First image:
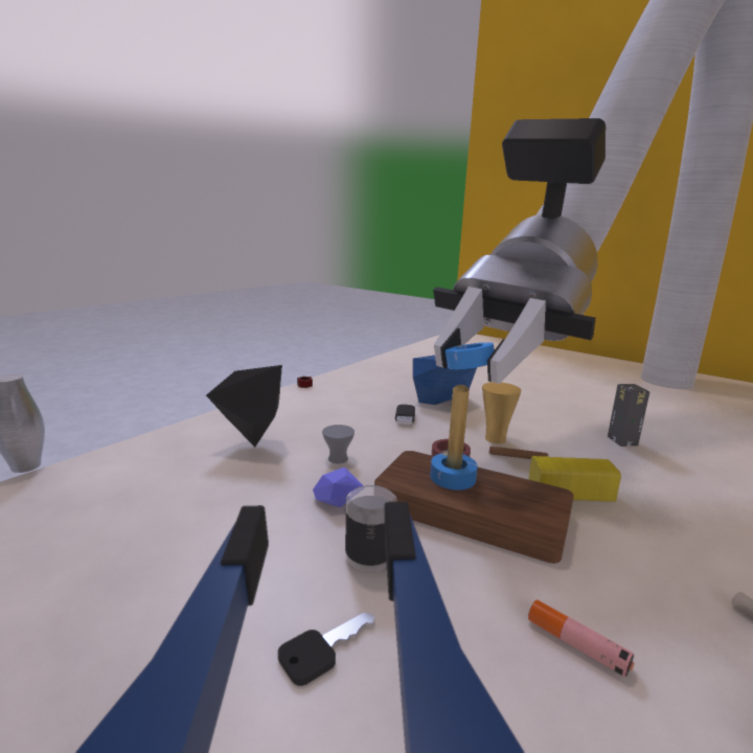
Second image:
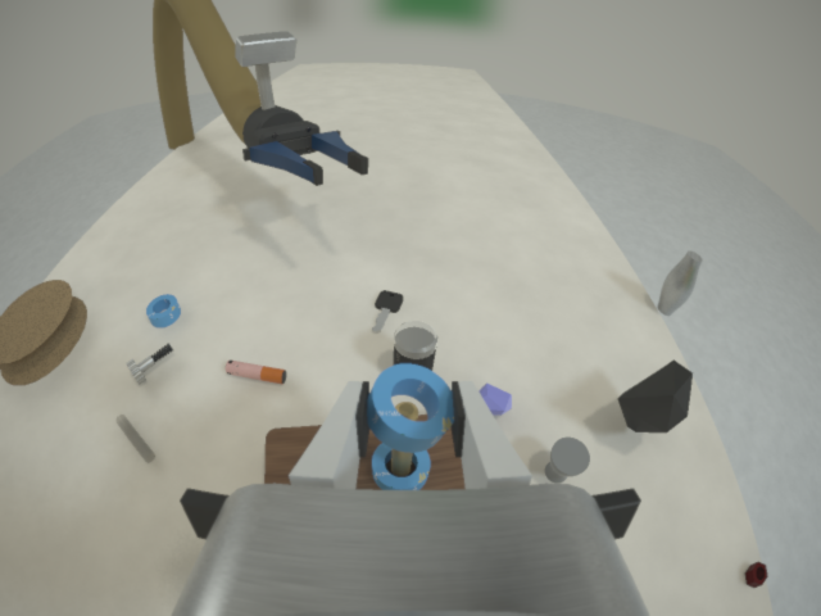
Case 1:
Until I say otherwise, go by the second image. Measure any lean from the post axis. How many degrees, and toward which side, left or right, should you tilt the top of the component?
15 degrees, left
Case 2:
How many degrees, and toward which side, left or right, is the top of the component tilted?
15 degrees, right
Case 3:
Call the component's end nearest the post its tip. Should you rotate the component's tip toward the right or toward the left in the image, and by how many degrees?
Toward the right, 15°
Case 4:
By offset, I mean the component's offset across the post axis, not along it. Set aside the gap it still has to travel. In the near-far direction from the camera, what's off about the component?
It's too near the camera.
